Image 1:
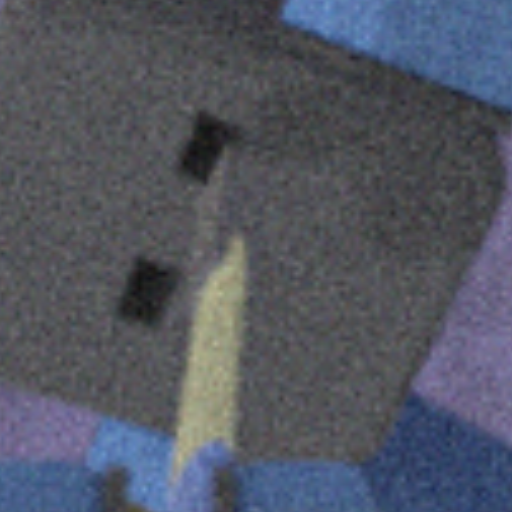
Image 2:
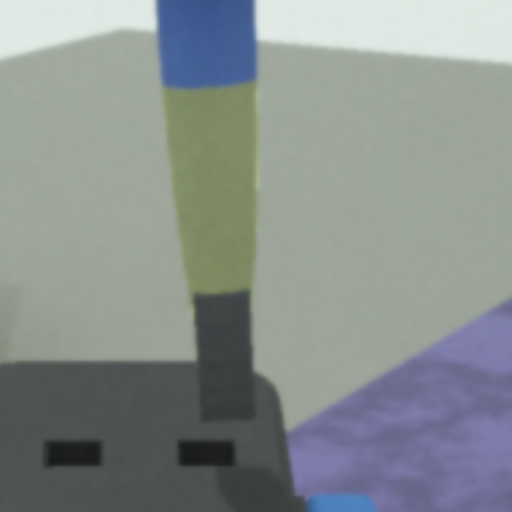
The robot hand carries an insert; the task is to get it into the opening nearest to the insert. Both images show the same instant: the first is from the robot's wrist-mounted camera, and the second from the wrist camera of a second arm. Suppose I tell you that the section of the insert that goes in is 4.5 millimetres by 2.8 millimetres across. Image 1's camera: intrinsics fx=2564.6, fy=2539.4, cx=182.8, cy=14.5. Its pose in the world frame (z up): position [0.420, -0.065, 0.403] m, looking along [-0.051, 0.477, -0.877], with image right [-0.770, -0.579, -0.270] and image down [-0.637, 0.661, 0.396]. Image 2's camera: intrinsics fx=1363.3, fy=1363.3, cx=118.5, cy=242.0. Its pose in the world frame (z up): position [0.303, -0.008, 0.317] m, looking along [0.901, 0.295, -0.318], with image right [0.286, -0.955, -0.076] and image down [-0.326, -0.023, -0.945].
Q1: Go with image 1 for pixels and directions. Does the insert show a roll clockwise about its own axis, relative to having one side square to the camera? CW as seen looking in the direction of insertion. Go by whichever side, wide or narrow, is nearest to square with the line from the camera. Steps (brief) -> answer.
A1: Across its leading end, its midline runs from (213, 172) to (254, 187)
Square to the camera, that would run from (211, 177) to (256, 182)
So it's rolled about 16° clockwise
So: Yes
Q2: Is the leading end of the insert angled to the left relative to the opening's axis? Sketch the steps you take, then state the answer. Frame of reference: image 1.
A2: Leading end at (234, 180)
30 mm back along its center line: (197, 488)
If it were straight, that would be at (243, 461)
The difference has a component of 46.3 px to the left
At about 19.31 px/mm, that's 46.3 / 19.31 = 2.4 mm
Its tail end leans asin(2.4 / 30) = 5° that way, so its leading end points to the right
So: No
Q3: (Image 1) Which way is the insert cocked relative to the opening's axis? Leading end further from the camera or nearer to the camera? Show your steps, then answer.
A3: Leading end at (234, 180)
30 mm back along its center line: (197, 488)
If it were straight, that would be at (243, 461)
The difference has a component of 27.7 px further from the camera
At about 15.77 px/mm, that's 27.7 / 15.77 = 1.8 mm
Its tail end leans asin(1.8 / 30) = 3° that way, so its leading end points nearer to the camera
So: Nearer
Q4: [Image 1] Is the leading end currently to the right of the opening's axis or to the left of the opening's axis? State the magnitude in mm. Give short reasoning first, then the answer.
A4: Leading end at (234, 180), opening at (209, 151)
Gap along the axis ≈ 5.6 mm
Pushed straight in, it lands at (232, 138)
Its miss has a component of 23.9 px to the right
Scale that way ≈ 15.58 px/mm
Offset = 23.9 / 15.58 = 1.5 mm
So: Right, 1.5 mm
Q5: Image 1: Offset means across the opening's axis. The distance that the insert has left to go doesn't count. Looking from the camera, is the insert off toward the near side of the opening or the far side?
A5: Near side
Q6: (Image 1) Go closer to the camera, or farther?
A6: Farther.
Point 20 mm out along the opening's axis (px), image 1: (211, 317)
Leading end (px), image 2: (227, 411)
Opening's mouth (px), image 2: (206, 452)
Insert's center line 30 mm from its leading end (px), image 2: (209, 80)
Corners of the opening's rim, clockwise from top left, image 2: (178, 440), (233, 440), (235, 464), (179, 464)
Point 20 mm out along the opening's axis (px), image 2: (216, 260)
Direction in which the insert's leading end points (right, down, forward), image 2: [0.08, 0.86, 0.51]
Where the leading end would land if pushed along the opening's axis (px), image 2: (224, 460)
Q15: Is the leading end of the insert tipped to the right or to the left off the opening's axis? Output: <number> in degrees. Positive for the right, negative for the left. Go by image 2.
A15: 5
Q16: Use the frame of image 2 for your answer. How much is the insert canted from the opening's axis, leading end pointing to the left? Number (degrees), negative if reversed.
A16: -5
